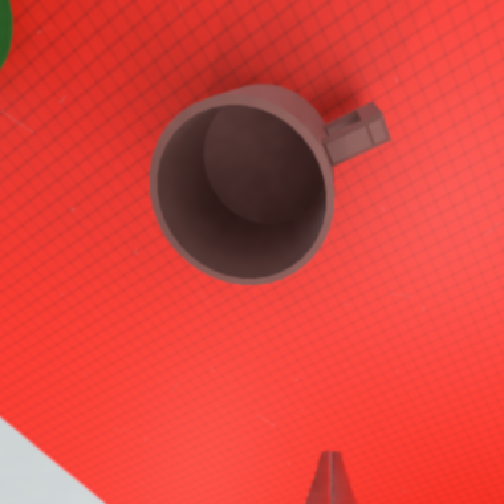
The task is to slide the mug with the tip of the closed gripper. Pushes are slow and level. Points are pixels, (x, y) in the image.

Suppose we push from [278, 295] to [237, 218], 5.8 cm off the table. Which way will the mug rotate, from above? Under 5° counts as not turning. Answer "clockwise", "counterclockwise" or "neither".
clockwise
